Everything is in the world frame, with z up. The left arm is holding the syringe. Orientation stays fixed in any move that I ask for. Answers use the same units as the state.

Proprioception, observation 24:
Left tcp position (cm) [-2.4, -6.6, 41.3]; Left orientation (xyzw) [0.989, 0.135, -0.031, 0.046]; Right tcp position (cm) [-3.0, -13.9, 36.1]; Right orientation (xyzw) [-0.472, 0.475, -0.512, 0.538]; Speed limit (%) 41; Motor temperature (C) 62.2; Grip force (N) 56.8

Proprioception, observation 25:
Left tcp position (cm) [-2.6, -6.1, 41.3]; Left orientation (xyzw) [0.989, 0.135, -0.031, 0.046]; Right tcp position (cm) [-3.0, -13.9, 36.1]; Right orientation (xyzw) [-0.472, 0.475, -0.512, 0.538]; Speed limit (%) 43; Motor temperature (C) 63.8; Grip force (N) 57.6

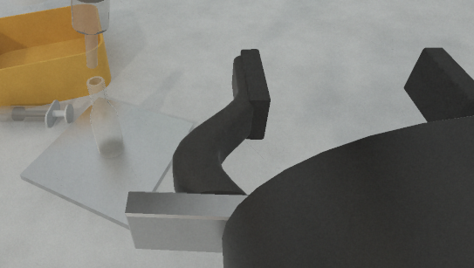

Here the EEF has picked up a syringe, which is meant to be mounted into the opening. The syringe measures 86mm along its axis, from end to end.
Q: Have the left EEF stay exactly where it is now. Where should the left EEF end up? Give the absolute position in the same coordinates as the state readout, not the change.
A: [-2.6, -6.1, 41.3]
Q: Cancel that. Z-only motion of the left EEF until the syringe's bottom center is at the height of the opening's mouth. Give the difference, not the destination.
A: [0.0, 0.0, -5.3]
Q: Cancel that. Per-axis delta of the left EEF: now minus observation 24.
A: [-0.2, 0.5, 0.0]
